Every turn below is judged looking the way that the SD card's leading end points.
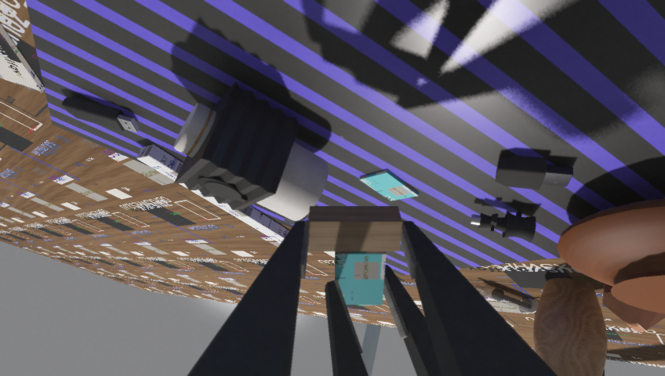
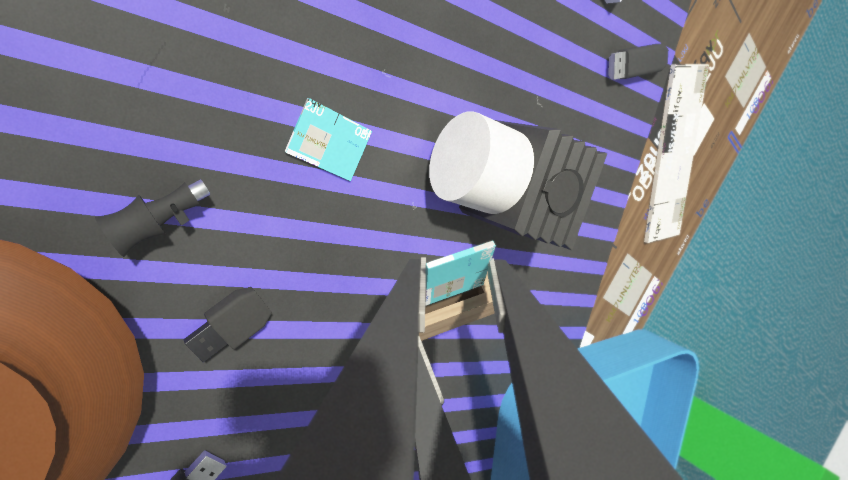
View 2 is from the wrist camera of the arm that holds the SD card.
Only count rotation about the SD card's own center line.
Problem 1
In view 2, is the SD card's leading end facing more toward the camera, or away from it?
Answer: Away
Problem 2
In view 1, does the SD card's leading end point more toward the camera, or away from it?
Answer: Toward
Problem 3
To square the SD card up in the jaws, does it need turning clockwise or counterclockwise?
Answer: Clockwise
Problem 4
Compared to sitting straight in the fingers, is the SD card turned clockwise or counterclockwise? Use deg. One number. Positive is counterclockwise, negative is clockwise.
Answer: 22
